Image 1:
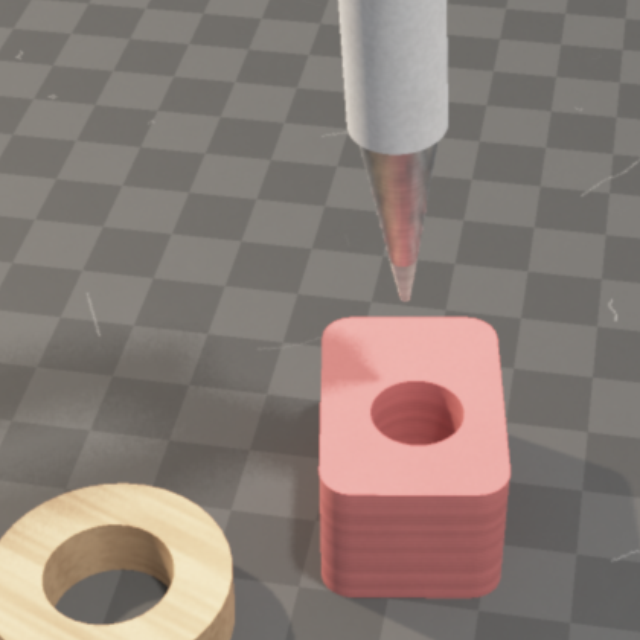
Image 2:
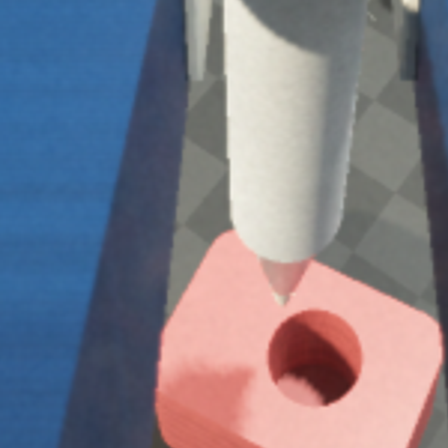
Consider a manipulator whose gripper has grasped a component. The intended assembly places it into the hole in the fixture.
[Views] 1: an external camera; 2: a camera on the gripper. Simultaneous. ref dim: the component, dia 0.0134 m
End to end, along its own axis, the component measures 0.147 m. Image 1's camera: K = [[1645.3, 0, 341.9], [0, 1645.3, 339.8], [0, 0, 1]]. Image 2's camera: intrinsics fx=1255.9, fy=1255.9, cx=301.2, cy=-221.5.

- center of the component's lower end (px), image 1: (405, 298)
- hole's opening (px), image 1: (417, 412)
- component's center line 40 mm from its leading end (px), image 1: (395, 70)
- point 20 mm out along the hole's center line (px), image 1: (420, 311)
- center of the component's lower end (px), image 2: (282, 302)
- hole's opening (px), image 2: (314, 356)
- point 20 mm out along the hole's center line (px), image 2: (316, 298)
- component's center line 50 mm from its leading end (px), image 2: (289, 136)
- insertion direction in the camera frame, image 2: [0.00, 0.72, 0.69]
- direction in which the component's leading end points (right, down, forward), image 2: [-0.03, 0.67, 0.74]
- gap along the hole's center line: 19.1 mm
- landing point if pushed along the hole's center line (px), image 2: (283, 357)
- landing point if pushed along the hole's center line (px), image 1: (402, 393)

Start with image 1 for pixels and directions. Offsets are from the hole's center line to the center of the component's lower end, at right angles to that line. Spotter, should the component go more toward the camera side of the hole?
Yes

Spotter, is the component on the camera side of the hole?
No

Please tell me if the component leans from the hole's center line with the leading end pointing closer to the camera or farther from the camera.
farther

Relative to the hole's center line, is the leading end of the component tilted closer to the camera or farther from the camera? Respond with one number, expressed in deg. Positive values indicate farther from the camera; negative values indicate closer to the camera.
3

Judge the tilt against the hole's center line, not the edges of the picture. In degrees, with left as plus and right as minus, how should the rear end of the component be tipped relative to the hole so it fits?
-3°

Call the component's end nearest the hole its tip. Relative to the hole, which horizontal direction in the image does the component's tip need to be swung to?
Left
